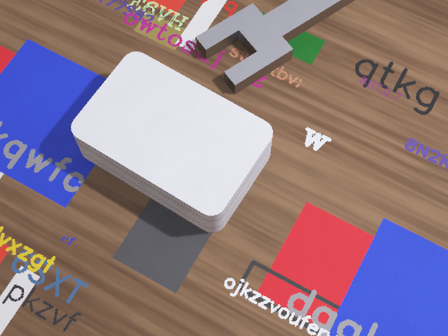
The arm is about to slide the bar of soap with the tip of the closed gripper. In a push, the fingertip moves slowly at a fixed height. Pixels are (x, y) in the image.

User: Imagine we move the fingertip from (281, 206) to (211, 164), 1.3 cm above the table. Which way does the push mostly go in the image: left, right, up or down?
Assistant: left

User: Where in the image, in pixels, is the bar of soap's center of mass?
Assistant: (173, 140)

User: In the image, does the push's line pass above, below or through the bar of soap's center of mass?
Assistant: Through it

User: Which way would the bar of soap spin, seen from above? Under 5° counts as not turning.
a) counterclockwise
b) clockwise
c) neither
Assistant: c
